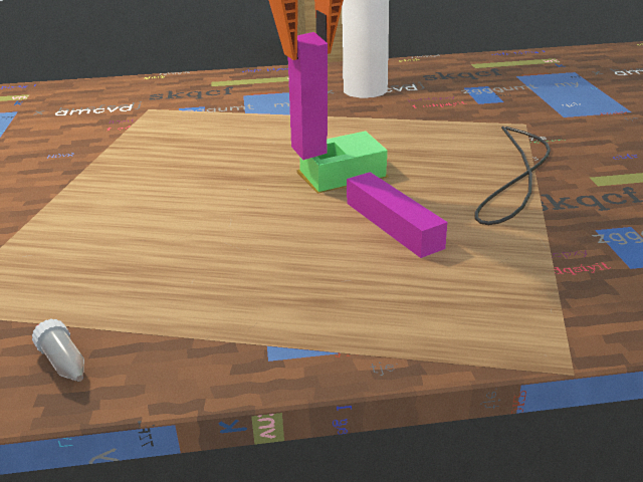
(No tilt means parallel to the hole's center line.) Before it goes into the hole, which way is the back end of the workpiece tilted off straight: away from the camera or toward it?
The back end is tilted 6.2° toward the camera.
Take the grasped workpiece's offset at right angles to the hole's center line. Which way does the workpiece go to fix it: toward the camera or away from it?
Away from the camera, 6.5 mm.
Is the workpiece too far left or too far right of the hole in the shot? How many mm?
Left, 17.5 mm
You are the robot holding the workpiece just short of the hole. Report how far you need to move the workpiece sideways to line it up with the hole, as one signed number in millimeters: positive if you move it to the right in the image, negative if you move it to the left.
+17.5 mm
